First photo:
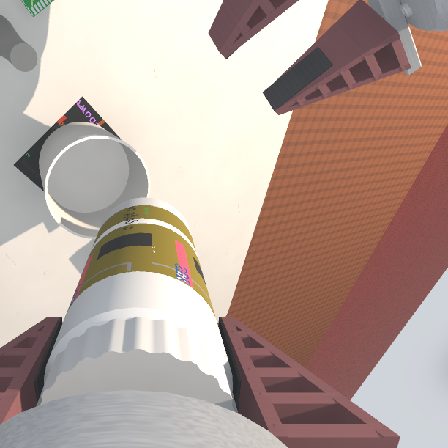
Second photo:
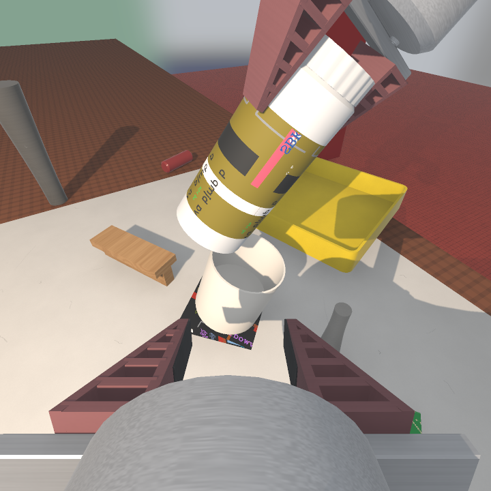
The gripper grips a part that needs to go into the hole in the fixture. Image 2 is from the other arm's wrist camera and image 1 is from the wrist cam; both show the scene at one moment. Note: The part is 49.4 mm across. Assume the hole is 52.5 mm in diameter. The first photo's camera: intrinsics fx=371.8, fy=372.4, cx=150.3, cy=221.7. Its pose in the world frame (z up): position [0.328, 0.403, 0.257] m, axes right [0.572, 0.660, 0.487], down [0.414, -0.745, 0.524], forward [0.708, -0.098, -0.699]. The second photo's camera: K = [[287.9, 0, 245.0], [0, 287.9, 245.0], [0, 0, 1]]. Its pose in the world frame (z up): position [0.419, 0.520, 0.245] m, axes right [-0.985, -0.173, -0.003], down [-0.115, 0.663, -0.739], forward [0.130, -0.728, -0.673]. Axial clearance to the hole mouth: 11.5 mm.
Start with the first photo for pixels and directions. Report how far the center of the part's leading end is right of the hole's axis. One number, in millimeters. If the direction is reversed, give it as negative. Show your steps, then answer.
Leading end at (144, 241), hole at (99, 189)
Gap along the axis ≈ 11.5 mm
Pushed straight in, it lands at (138, 233)
Its miss has a component of 37.3 px right
Scale that way ≈ 1.82 px/mm
Offset = 37.3 / 1.82 = 20.5 mm
So: 20.5
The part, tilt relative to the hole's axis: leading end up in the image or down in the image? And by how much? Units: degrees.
3° down
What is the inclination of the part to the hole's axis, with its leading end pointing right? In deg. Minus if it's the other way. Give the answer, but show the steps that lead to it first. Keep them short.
Leading end at (144, 241)
50 mm back along its center line: (142, 286)
If it were straight, that would be at (180, 289)
The difference has a component of 36.4 px left
At about 2.33 px/mm, that's 36.4 / 2.33 = 15.6 mm
Its back end leans asin(15.6 / 50) = 18° that way, so its leading end points right
So: 18
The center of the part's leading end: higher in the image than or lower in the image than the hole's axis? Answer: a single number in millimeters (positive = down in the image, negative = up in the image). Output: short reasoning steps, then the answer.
Leading end at (144, 241), hole at (99, 189)
Gap along the axis ≈ 11.5 mm
Pushed straight in, it lands at (138, 233)
Its miss has a component of 47.5 px down in the image
Scale that way ≈ 1.75 px/mm
Offset = 47.5 / 1.75 = 27.1 mm
So: 27.1
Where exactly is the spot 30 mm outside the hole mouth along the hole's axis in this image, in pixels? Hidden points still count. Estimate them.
(112, 208)
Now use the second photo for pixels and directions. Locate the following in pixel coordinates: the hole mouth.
(248, 260)
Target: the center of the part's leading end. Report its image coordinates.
(209, 227)
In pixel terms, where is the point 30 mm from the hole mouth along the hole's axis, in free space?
(263, 230)
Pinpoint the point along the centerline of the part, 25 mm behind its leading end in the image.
(228, 200)
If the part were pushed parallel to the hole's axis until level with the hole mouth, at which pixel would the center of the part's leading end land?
(205, 238)
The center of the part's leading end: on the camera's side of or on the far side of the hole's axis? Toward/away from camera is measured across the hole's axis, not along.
Far side
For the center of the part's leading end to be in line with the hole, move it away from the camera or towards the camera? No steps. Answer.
Towards
